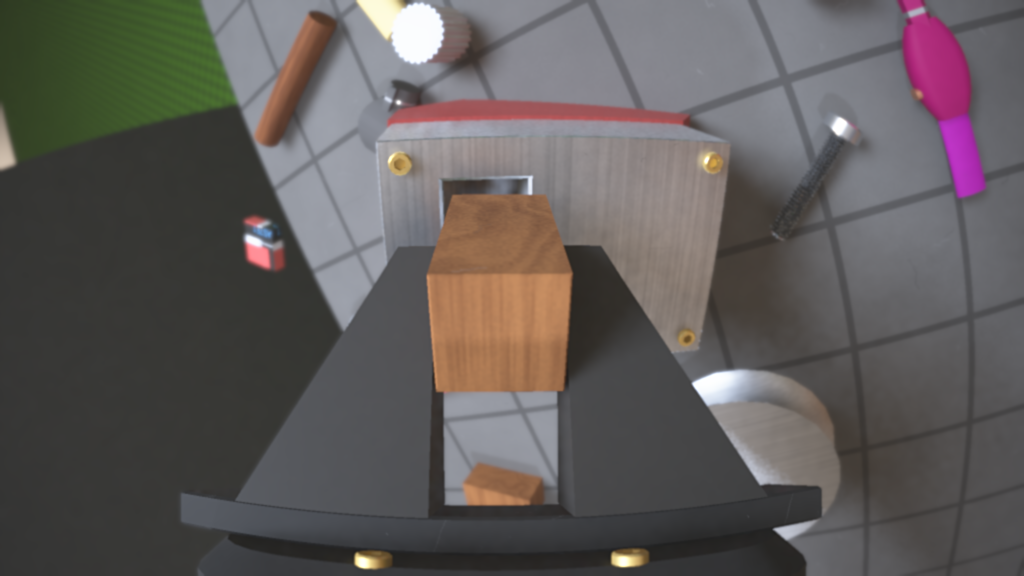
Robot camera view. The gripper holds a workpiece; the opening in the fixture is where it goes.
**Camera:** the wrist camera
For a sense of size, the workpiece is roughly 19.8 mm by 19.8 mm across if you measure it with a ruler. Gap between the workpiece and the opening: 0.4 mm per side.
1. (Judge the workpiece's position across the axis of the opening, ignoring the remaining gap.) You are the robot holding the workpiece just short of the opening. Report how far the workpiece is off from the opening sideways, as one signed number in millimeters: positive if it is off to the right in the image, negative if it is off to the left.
+2.1 mm
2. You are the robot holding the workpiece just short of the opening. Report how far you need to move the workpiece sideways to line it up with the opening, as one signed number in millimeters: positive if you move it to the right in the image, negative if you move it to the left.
-2.1 mm
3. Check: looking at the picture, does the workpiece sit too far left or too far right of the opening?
Too far right
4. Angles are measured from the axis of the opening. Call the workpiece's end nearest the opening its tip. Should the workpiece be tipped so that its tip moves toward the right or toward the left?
Its tip should move toward the left.
